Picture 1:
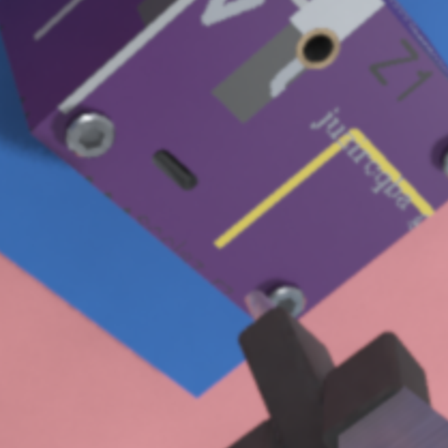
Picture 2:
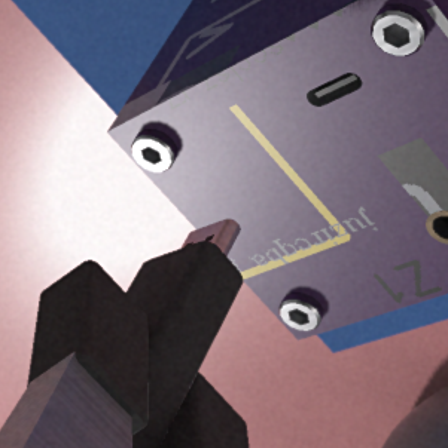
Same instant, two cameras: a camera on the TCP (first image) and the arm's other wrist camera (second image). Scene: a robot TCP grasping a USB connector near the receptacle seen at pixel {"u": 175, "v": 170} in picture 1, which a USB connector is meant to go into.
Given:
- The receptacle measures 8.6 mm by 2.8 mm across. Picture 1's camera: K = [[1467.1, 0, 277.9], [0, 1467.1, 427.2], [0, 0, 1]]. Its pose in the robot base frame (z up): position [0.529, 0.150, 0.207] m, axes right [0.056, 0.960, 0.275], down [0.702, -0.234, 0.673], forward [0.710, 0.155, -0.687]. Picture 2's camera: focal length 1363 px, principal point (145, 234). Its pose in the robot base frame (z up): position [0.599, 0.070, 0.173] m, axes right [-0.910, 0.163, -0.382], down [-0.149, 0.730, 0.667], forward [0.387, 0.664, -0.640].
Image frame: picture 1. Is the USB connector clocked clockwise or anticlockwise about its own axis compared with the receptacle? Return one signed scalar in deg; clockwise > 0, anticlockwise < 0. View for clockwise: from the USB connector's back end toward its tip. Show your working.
Across its tip, its midline runs from (259, 313) to (273, 302)
Matched to the receptacle, that would run from (259, 314) to (273, 302)
So it's rolled about 2° clockwise
Final answer: 2
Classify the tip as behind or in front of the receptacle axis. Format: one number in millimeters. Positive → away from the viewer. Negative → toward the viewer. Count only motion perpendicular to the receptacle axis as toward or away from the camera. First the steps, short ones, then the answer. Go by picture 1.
Picture 1: tip at (266, 308), receptacle at (175, 170)
Picture 2: tip at (214, 231), receptacle at (334, 90)
Let g be the gap along the axis, d the offset away from picture 1's camera, and s the offset to the right in picture 1
s ≈ 4.0 mm
In picture 1 it looks 21.1 mm out along the axis: 0.59 g + 0.81 d - 0.01 s = 21.1
In picture 2 it looks -5.4 mm across the axis (right is positive): -0.79 d + 0.61 s = -5.4
Solving: g = 22.2 mm, d = 9.9 mm
Final answer: 9.9
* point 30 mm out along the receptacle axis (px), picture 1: (230, 304)
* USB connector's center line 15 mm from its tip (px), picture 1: (300, 383)
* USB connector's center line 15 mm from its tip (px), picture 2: (167, 318)
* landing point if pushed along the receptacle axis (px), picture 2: (273, 120)
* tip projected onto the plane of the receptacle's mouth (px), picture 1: (224, 212)
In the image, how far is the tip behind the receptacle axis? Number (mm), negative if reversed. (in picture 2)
9.5
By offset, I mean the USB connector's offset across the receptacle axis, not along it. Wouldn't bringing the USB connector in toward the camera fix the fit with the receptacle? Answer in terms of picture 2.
Yes
